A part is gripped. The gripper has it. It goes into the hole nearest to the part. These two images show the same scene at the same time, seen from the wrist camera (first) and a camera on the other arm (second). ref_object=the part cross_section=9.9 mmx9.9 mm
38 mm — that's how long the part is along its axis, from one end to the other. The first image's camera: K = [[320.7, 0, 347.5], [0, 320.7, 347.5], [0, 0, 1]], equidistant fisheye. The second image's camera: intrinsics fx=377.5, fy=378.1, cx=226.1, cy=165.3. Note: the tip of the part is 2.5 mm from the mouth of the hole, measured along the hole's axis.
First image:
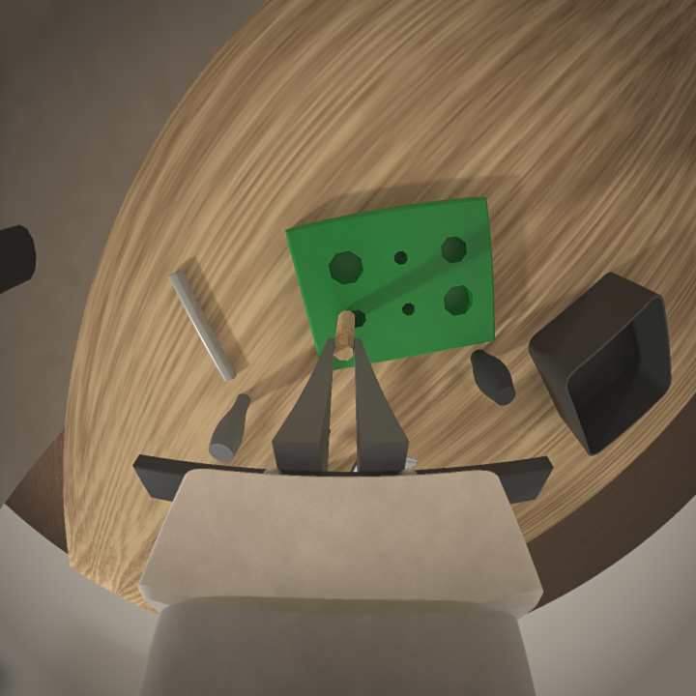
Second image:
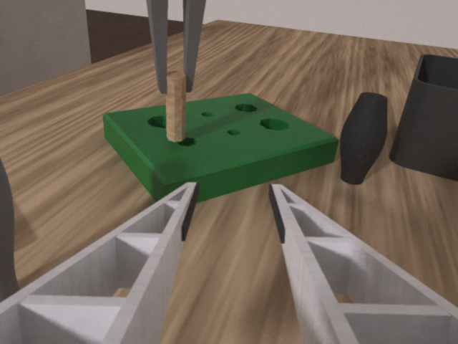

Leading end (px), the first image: (346, 317)
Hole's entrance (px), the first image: (356, 318)
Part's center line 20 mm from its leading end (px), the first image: (345, 334)
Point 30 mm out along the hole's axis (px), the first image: (358, 339)
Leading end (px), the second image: (176, 137)
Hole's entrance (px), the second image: (187, 141)
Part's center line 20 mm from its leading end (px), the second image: (175, 106)
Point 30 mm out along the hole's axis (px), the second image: (188, 91)
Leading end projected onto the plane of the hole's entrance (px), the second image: (176, 141)
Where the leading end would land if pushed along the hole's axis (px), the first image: (346, 316)
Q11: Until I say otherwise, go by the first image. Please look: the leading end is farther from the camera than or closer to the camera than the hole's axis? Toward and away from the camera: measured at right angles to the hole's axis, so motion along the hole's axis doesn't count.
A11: Closer
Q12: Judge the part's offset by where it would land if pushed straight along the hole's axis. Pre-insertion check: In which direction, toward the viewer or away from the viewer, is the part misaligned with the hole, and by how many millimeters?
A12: Toward the viewer, 1.9 mm
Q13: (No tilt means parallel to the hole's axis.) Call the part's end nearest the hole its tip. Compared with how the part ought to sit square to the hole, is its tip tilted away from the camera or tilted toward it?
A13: Toward it
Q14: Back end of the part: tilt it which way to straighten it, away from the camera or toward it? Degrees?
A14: Toward the camera, 6.3°
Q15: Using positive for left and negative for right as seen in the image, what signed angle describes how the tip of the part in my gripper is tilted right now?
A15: -2.4°
